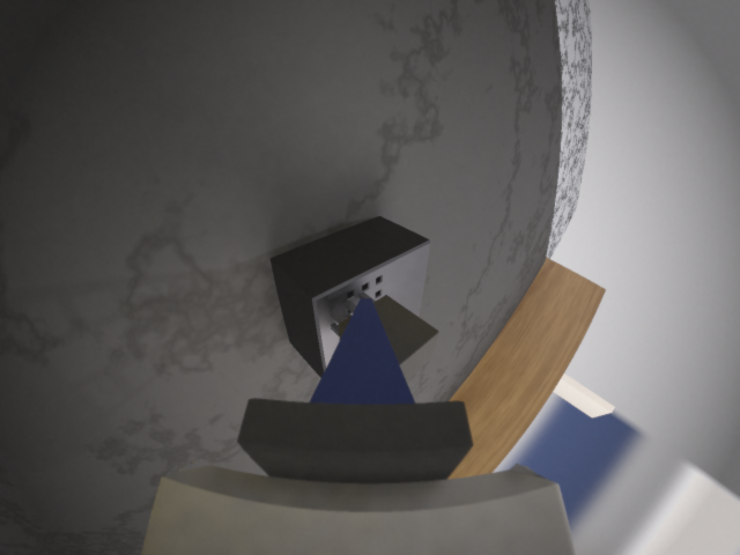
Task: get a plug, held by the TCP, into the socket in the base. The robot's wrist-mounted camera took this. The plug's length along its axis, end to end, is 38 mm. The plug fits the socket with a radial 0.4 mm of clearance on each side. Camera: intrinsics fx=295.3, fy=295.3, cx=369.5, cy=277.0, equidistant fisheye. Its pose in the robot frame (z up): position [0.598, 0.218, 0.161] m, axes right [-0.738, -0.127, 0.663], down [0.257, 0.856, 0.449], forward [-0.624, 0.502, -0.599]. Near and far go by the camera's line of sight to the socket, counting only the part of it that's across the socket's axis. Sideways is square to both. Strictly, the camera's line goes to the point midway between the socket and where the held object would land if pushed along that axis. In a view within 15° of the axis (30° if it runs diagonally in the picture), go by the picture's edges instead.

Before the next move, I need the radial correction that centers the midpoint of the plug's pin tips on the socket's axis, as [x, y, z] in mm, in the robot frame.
[-10.3, -4.1, 0.0]

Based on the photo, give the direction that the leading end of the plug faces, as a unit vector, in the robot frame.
[0.03, -0.03, -1.00]

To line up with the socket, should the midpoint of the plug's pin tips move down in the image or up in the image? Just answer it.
Up

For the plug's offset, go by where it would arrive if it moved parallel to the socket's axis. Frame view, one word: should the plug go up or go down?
up

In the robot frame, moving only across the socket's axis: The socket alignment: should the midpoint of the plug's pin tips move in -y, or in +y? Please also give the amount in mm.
4 mm -y

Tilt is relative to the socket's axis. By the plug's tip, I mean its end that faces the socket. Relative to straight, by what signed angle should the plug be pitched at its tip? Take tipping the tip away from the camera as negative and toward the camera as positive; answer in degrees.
-2°

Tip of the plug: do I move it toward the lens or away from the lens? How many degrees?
Away from the lens, 2°

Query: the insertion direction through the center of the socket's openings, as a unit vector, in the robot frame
[0.00, 0.00, -1.00]

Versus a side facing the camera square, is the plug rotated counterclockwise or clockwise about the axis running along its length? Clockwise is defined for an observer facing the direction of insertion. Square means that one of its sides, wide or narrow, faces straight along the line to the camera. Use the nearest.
Clockwise

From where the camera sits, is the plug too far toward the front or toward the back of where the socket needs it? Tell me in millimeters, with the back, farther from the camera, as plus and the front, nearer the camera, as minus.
-4 mm

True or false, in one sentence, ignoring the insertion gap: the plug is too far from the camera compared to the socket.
False, it is not too far from the camera.
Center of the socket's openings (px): [365, 294]
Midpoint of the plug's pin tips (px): [347, 310]
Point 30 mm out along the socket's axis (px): [416, 332]
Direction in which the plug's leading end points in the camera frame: [-0.68, -0.46, 0.56]
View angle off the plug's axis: 56 degrees

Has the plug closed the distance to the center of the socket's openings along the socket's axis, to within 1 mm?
Yes
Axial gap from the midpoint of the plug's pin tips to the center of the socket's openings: 1 mm
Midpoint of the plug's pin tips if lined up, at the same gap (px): [366, 295]
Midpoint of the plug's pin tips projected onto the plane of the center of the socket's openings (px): [346, 309]
